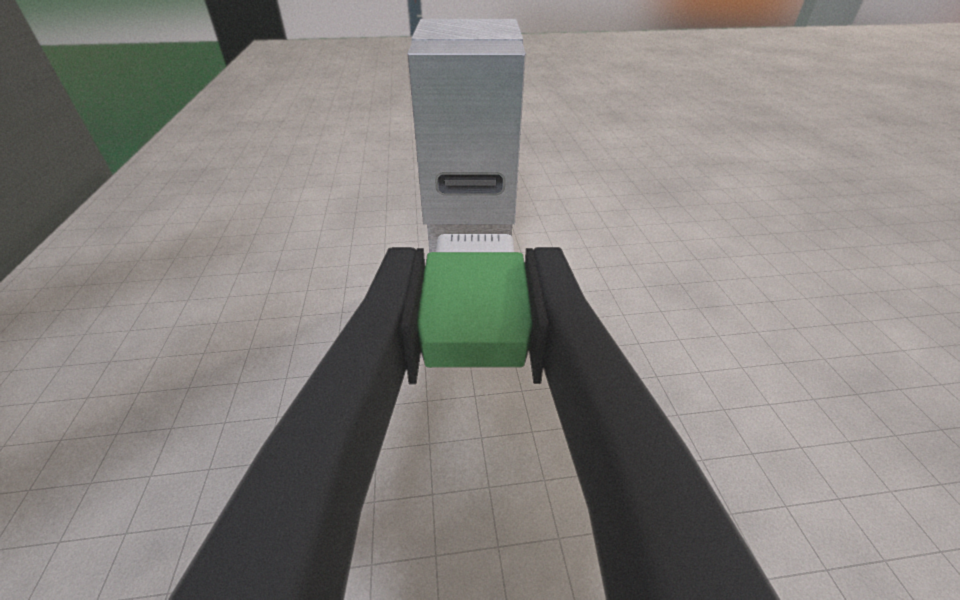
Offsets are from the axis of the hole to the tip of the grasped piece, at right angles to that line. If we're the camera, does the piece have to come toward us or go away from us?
toward us

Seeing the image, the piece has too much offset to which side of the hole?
The right

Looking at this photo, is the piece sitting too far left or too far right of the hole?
It's sitting too far right.

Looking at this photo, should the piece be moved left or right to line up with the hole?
It should be moved left.
